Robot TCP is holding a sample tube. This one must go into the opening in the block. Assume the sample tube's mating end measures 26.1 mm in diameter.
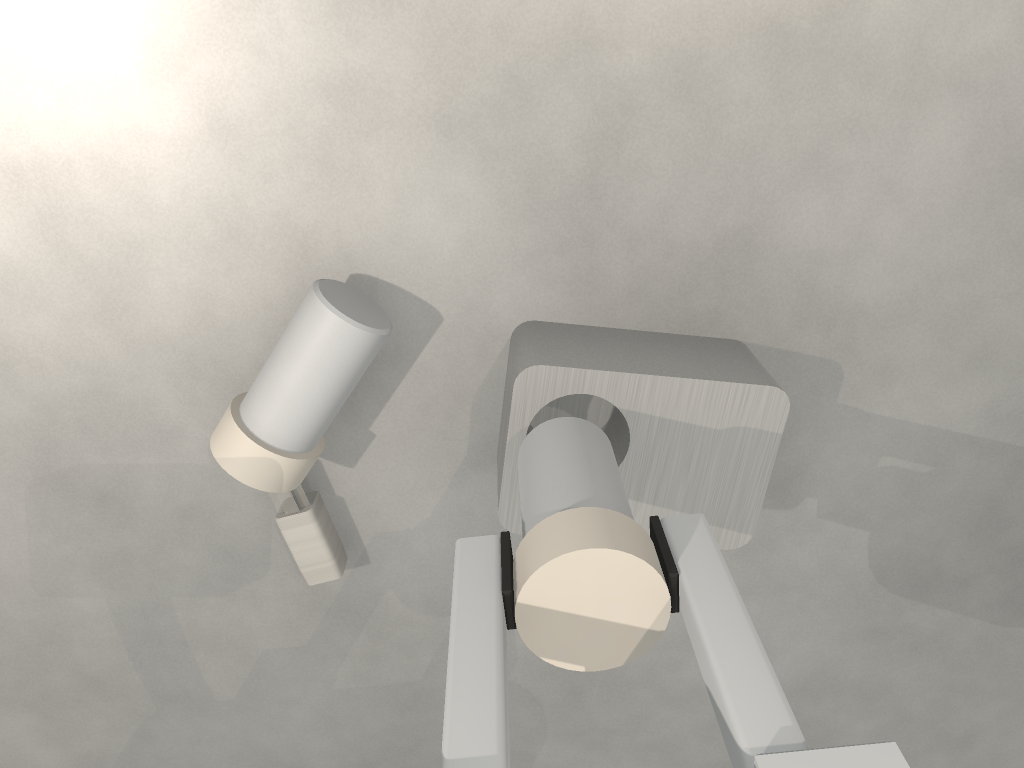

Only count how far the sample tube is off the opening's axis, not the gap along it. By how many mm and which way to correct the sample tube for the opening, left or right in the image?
4.3 mm right
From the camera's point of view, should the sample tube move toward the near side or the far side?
Toward the far side.
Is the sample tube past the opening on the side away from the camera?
No
